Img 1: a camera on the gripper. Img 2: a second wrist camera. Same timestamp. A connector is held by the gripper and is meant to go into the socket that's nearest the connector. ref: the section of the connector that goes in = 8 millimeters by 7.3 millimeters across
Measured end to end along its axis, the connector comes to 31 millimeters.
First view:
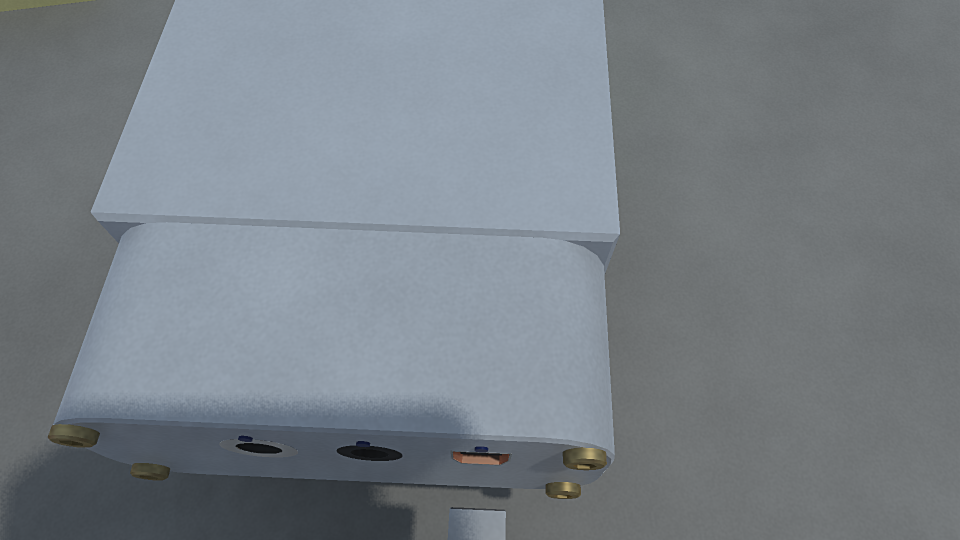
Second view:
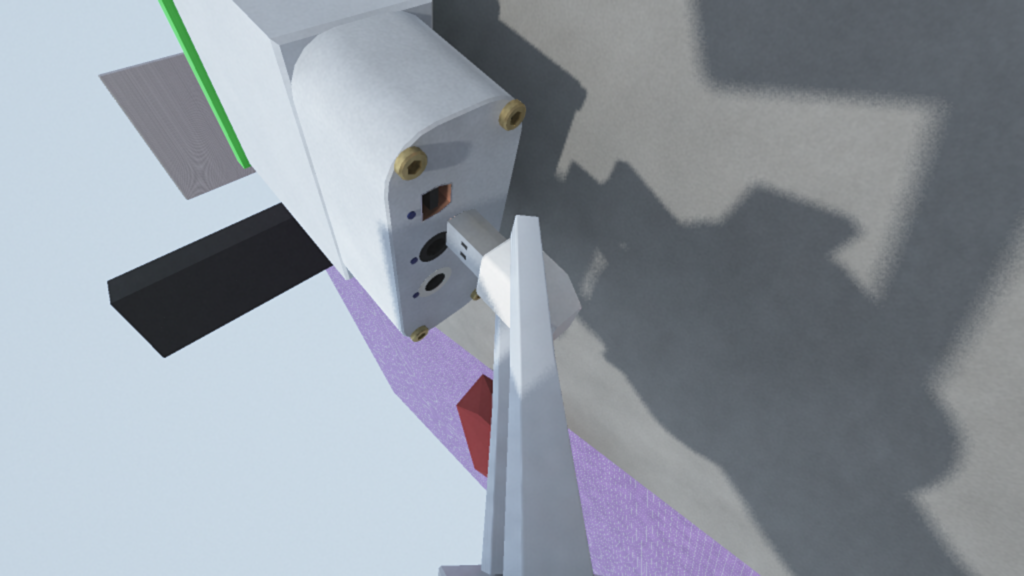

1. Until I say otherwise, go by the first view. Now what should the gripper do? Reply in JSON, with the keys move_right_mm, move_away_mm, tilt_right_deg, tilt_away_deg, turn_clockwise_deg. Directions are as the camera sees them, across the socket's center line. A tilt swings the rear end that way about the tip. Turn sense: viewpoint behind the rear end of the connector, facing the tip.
{"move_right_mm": 0.2, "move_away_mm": -0.1, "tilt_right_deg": 0, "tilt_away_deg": 0, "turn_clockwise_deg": 0}
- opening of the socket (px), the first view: (480, 458)
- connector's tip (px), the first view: (477, 511)
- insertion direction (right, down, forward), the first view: [0.04, -0.88, 0.48]
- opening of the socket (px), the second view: (436, 200)
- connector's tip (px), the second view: (459, 224)
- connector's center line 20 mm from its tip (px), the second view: (524, 289)
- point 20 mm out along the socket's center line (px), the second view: (498, 263)
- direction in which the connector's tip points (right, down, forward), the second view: [-0.68, -0.68, 0.28]
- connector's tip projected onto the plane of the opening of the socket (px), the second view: (436, 201)
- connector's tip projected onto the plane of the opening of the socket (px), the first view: (479, 458)
